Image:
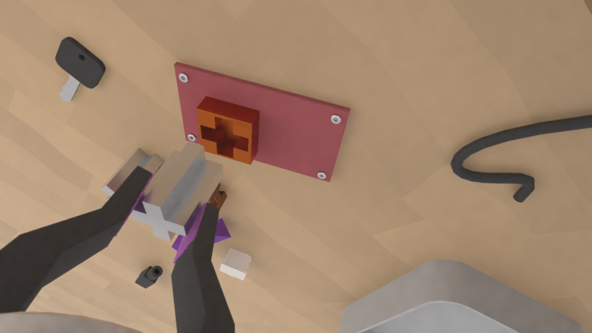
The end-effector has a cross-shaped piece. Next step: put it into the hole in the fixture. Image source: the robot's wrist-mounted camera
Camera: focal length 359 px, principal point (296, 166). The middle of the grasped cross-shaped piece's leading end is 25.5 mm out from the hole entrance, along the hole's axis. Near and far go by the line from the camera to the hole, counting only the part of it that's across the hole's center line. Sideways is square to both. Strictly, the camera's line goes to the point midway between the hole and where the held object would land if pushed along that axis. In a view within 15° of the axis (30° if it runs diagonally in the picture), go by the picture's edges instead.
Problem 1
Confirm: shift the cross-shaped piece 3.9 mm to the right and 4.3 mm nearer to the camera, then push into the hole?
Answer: Not yet. That move goes the wrong way. Shift the cross-shaped piece 3.9 mm to the right and 4.3 mm further from the camera. Then guide it straight in.
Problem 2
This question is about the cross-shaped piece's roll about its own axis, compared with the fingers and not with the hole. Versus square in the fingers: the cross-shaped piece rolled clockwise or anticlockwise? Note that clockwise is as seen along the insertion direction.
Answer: anticlockwise
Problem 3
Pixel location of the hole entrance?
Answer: (224, 138)
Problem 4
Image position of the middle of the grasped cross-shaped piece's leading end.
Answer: (199, 162)
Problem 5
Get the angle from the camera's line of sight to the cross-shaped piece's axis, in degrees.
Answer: 54.7 degrees
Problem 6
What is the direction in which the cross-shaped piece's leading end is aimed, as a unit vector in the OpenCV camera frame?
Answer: [0.29, -0.68, 0.67]
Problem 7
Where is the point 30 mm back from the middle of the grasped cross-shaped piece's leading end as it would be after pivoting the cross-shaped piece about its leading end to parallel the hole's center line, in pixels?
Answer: (166, 211)
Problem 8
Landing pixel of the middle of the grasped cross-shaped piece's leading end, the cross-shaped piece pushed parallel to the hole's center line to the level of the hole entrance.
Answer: (221, 129)
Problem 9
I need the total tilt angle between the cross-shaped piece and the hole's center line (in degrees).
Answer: 0.9 degrees
